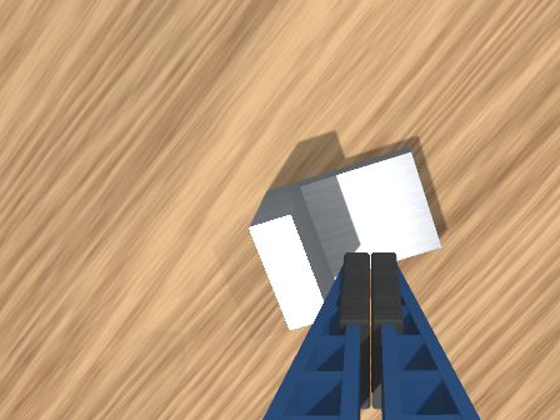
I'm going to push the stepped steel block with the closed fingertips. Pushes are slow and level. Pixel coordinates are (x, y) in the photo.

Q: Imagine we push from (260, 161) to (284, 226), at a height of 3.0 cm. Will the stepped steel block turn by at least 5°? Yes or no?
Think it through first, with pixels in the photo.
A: In the photo, it goes mostly down.
The center of mass is at (327, 235). Projected to the push's height, it's at (325, 245).
The push's line passes left of the center of mass.
Pushing down, left of the center of mass, turns it counterclockwise.
Answer: Yes
